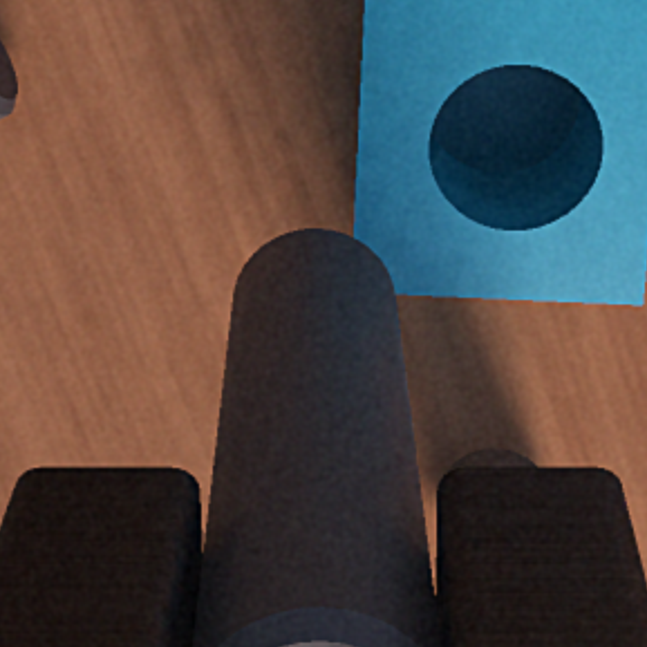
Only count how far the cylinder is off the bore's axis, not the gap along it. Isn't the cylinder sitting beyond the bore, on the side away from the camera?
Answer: Yes
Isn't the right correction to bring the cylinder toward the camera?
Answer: Yes
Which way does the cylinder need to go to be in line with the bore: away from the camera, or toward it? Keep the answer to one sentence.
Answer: It needs to go toward the camera.
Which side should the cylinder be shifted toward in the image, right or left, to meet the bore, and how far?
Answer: Right, 21.5 mm
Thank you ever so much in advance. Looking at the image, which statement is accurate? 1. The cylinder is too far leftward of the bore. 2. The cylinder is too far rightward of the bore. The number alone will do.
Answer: 1
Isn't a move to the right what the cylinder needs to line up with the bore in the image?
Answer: Yes
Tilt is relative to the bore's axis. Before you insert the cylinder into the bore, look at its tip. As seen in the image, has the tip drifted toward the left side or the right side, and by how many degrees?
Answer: The left side, 2 degrees
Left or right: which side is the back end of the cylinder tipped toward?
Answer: Right
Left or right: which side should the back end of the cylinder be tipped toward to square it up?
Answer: Left
